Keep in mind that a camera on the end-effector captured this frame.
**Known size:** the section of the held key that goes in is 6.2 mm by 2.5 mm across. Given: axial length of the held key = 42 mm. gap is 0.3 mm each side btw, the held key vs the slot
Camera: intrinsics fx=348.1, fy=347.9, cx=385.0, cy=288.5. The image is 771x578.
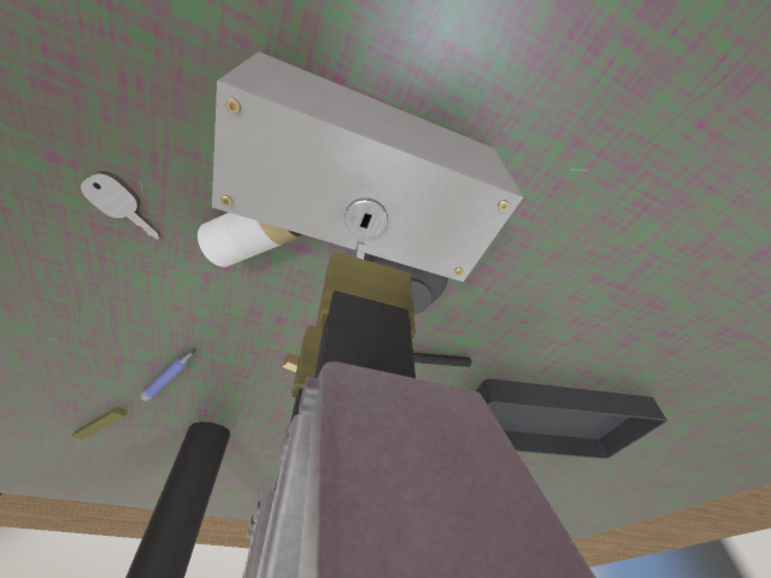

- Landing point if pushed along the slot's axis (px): (362, 219)
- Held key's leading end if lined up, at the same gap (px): (364, 244)
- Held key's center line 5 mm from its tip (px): (359, 251)
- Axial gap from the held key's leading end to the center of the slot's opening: 16 mm
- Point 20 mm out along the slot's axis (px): (363, 250)
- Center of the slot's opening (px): (365, 220)
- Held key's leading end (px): (360, 243)
